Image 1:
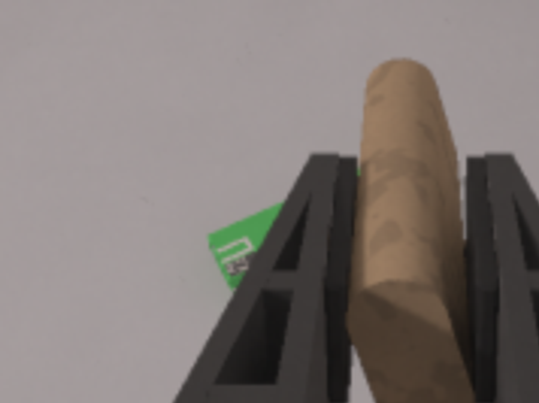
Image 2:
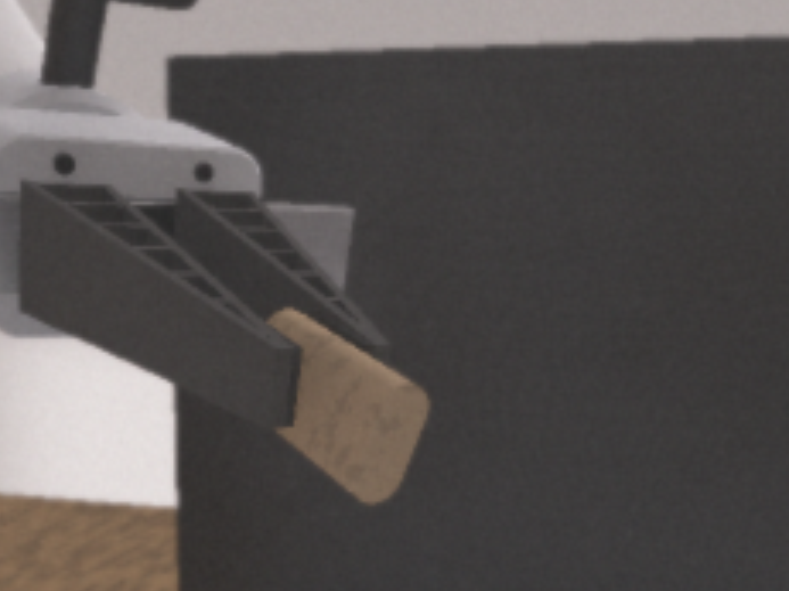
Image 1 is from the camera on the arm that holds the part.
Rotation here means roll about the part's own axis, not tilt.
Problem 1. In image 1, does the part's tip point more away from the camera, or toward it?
away
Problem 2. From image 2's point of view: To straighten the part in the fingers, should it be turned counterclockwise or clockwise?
counterclockwise
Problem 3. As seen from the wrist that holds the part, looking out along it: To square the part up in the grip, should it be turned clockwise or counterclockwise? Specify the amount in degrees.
15° clockwise
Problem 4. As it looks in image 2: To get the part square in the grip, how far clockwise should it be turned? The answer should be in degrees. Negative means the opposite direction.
-15
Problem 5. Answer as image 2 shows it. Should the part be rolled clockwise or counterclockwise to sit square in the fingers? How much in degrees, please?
15° counterclockwise
